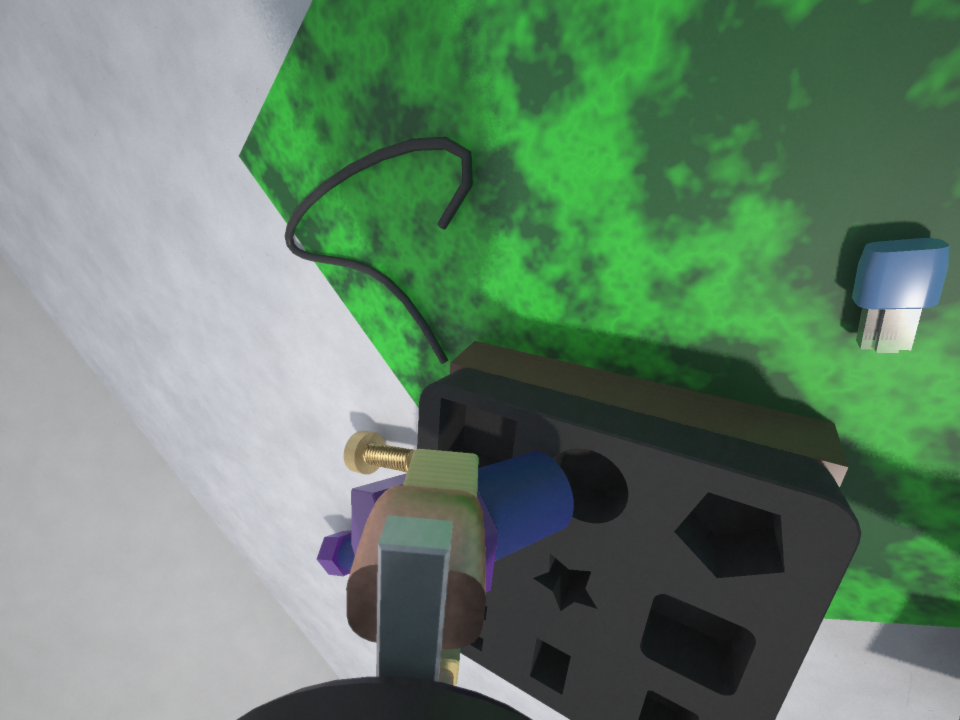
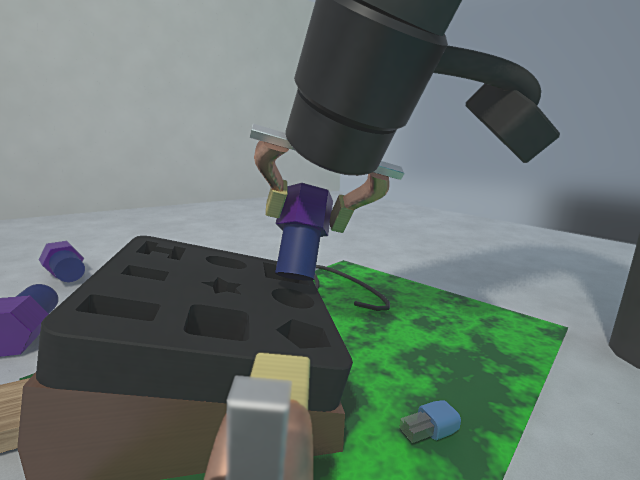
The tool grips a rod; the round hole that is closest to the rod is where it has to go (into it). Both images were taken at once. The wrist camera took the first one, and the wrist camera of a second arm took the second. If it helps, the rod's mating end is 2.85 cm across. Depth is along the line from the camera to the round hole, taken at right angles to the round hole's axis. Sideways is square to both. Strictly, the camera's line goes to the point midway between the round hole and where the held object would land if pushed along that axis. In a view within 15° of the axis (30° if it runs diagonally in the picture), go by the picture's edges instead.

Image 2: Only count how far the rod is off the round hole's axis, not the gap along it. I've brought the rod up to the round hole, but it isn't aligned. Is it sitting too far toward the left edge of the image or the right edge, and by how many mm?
The left edge, 3.0 mm
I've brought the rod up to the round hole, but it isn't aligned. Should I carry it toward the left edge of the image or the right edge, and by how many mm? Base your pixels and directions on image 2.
The right edge, 3.0 mm
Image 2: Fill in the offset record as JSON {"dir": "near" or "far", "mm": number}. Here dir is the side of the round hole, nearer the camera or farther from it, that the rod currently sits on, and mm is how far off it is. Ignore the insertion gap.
{"dir": "far", "mm": 12.0}
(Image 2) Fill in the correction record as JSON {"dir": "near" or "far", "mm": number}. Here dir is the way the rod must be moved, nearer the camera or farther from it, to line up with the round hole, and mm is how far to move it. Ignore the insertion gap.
{"dir": "near", "mm": 12.0}
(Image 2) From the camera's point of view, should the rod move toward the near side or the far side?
Toward the near side.
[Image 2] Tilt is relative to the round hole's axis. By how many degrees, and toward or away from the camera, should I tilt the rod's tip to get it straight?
28 degrees, away from the camera.
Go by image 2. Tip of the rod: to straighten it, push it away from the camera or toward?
Away
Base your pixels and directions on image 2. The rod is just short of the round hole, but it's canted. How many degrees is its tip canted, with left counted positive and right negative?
-6°
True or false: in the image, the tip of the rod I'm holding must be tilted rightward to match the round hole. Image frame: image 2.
False
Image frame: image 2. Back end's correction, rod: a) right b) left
a
